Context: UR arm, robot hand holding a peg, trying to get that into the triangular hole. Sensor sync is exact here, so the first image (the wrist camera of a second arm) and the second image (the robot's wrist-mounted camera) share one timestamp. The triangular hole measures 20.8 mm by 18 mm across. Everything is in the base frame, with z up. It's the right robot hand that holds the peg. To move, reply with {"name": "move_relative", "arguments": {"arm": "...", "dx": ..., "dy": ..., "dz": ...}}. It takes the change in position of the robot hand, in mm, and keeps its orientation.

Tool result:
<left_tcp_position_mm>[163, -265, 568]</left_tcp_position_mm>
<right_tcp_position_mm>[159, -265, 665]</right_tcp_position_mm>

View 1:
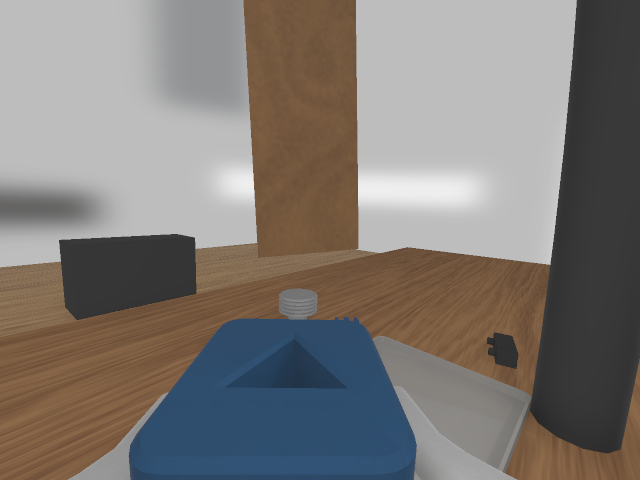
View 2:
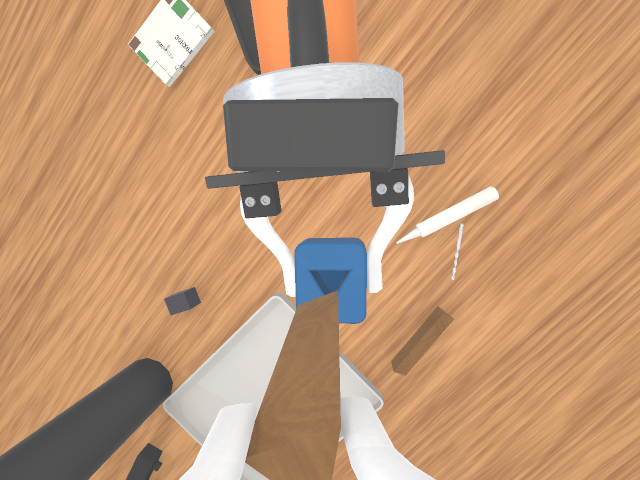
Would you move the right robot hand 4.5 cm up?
{"name": "move_relative", "arguments": {"arm": "right", "dx": 0, "dy": 0, "dz": 45}}
